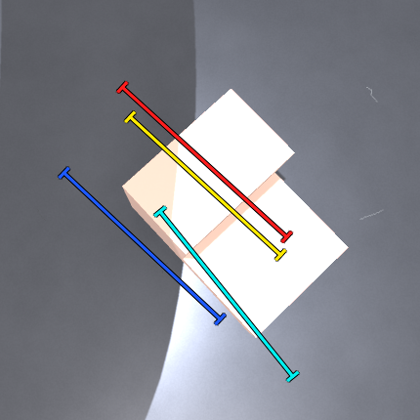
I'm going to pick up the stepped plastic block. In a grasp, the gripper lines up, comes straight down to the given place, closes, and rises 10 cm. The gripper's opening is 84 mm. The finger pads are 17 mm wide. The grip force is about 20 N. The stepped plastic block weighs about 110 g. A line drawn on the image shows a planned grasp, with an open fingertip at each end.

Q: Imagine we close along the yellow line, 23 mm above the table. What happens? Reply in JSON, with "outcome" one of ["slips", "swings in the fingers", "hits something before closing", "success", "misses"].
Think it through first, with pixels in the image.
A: Open fingertips: [130, 116] and [280, 254]
Way in: clear.
The fingers overlap it by 24 mm from their tips.
Width at the pads: 33 mm
Once gripped, the pads press on it head-on.
Weight: about 110 g
Center of mass: [222, 205], 12 mm horizontally from the middle of where it's gripped
The pads can hold that.
Answer: {"outcome": "success"}
